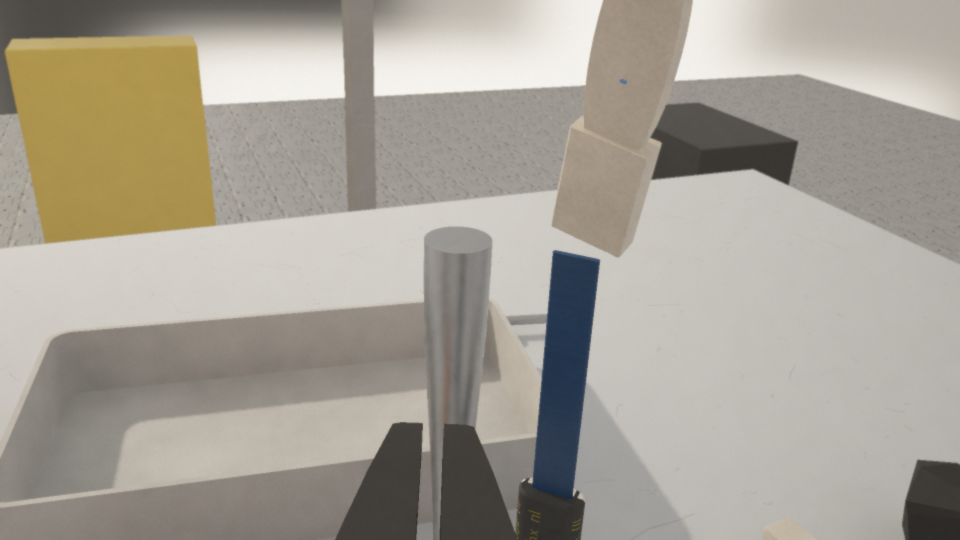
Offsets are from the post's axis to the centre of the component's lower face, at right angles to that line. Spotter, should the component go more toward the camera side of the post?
No
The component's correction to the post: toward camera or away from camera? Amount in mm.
Away from camera, 3.6 mm.
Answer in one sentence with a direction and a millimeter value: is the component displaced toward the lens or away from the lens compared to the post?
It is displaced 3.6 mm toward the lens.
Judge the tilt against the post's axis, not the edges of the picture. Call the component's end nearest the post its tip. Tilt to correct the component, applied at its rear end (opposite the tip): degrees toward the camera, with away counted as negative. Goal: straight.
-16°
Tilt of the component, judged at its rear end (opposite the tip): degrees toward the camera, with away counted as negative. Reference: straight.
16°
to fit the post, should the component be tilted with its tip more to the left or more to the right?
right
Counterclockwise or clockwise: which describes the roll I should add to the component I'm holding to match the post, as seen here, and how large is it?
Counterclockwise, 9°.
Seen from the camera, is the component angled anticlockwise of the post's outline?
No
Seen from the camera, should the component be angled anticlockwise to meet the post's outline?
Yes
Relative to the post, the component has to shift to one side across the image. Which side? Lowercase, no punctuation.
left
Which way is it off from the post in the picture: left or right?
Right
